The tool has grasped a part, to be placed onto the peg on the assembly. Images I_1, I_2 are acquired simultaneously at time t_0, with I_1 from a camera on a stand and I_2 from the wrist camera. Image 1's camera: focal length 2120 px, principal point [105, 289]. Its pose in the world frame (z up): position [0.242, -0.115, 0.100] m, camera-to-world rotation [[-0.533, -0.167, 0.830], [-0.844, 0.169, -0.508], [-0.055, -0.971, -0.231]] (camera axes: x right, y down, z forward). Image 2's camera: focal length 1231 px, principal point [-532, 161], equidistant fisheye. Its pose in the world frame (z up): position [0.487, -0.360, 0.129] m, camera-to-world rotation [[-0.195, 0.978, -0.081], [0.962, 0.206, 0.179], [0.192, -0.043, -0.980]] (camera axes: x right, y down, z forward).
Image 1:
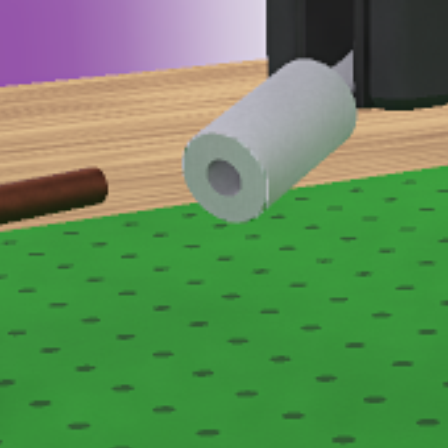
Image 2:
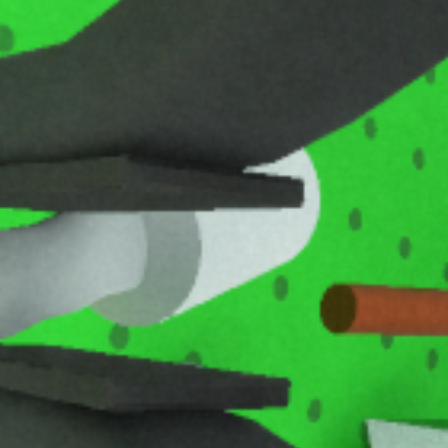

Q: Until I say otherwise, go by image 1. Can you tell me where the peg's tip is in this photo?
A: [95, 185]
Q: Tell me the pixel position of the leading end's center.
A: [223, 178]
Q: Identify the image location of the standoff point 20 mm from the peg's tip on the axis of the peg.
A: [209, 162]
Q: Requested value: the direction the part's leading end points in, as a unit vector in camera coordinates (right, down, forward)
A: [-0.57, 0.47, -0.68]
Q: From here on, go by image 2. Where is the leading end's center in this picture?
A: [257, 194]
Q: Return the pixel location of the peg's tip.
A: [338, 308]
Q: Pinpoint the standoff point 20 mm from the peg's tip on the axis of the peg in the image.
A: [205, 302]
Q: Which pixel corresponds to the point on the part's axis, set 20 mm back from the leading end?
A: [151, 232]
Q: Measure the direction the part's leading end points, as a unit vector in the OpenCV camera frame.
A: [0.88, -0.13, 0.45]
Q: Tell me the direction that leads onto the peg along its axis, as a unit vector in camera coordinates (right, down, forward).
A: [0.98, 0.09, 0.19]
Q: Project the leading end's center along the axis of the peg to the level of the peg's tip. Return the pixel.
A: [343, 205]
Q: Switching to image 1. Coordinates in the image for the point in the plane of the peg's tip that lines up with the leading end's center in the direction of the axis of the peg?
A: [144, 194]
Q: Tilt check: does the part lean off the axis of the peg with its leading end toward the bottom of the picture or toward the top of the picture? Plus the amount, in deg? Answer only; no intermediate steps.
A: 18.4° down
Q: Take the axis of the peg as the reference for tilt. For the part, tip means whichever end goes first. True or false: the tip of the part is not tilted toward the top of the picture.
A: True
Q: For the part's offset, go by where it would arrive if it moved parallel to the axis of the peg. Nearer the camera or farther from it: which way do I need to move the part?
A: Farther from it.
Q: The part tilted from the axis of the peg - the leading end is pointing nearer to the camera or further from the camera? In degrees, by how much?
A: 9.9° nearer
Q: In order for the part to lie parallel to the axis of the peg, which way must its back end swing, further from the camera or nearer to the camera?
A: nearer
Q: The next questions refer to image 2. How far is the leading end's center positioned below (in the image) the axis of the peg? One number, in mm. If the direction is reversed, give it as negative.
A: -10.0
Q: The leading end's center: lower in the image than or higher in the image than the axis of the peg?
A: higher
